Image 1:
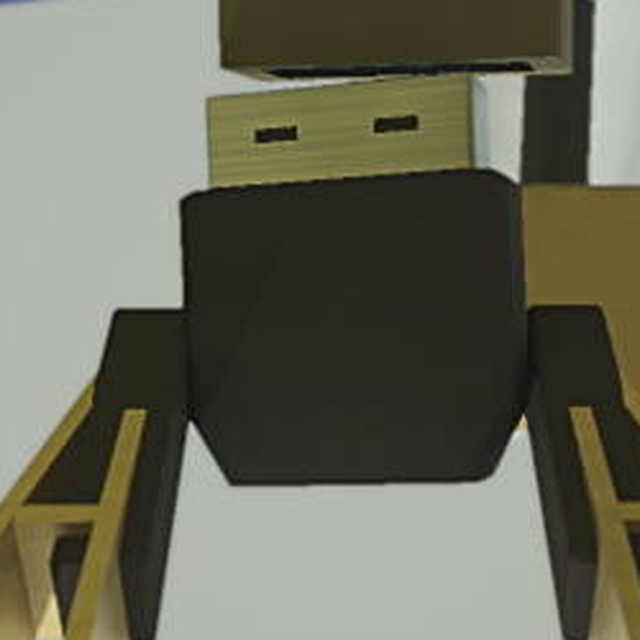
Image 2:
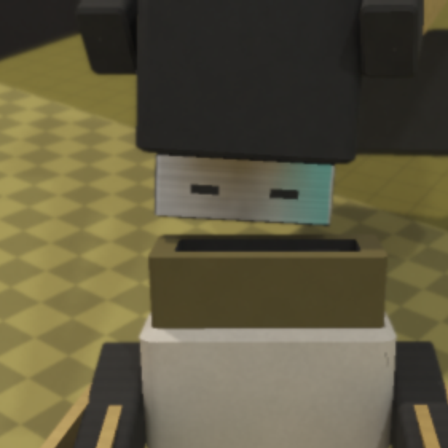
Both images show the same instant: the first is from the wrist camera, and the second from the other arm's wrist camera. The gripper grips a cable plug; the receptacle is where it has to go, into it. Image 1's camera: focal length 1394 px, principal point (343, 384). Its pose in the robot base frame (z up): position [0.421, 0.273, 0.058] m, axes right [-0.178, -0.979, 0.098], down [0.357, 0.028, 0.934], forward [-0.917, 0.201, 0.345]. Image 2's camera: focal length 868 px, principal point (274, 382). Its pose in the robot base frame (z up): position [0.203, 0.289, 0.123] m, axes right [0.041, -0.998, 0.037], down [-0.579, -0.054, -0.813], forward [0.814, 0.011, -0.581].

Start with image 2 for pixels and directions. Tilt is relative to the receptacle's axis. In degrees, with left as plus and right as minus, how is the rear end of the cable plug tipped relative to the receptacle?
-3°
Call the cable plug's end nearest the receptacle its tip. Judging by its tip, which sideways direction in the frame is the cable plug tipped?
Left
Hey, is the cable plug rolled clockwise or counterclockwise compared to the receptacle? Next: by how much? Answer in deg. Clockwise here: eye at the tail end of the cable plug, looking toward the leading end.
2° counterclockwise
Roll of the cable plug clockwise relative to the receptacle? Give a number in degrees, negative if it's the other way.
-2
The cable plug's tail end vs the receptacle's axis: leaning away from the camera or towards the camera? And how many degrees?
5° away
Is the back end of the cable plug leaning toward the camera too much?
No
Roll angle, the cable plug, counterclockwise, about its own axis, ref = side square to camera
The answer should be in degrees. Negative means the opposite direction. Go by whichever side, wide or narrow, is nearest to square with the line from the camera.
1
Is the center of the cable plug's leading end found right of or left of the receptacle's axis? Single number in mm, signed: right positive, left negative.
-3
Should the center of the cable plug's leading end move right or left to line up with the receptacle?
right
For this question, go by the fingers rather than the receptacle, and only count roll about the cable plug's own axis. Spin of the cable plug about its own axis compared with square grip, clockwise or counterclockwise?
counterclockwise
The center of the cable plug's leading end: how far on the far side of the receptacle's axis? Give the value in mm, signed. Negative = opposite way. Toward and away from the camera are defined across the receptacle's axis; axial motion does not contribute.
6
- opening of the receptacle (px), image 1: (398, 70)
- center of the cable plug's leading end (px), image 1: (346, 91)
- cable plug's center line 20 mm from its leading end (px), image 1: (356, 335)
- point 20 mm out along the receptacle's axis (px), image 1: (399, 304)
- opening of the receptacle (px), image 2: (267, 245)
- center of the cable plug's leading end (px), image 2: (242, 219)
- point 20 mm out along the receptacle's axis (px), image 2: (267, 75)
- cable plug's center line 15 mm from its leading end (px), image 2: (248, 97)
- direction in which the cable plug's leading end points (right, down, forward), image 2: [-0.06, 0.96, 0.27]
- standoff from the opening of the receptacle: 2 mm
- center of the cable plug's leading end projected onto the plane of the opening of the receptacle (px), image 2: (243, 235)
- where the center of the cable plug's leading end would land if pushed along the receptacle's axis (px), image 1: (345, 64)
